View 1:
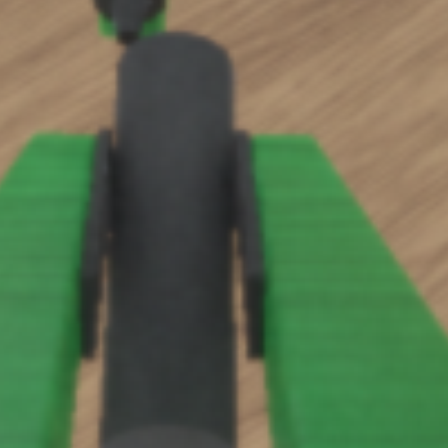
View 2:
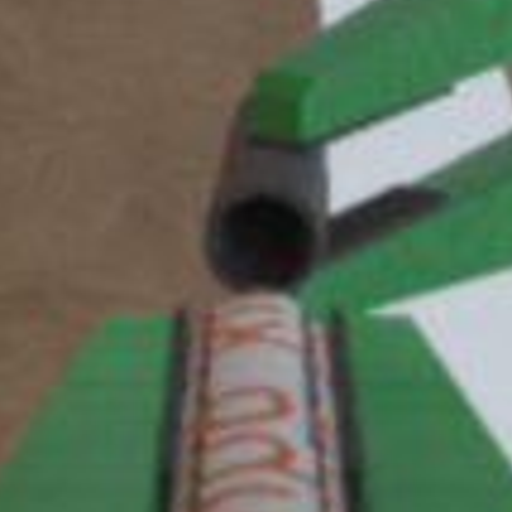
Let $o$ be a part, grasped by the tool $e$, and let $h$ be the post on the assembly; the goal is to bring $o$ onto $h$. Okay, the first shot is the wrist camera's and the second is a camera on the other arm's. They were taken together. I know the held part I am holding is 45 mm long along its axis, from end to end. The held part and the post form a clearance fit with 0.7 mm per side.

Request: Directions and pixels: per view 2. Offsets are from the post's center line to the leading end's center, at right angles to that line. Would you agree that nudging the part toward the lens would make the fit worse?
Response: Yes

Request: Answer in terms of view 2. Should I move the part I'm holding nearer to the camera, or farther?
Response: I should move it farther.

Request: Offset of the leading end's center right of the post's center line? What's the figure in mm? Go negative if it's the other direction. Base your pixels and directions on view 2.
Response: +0.5

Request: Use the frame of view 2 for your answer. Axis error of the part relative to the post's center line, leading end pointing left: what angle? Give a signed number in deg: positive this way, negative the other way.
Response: +2.6
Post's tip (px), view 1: (128, 38)
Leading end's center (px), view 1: (175, 68)
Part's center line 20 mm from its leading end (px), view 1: (172, 226)
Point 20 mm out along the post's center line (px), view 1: (123, 196)
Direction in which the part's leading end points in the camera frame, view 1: [0.01, -0.81, 0.59]
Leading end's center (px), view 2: (263, 243)
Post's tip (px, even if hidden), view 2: (258, 307)
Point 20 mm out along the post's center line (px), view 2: (258, 242)
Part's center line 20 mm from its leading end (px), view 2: (271, 188)
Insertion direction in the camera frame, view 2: [0.00, 0.38, -0.92]
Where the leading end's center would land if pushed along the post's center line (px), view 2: (263, 257)
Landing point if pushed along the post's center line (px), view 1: (175, 36)
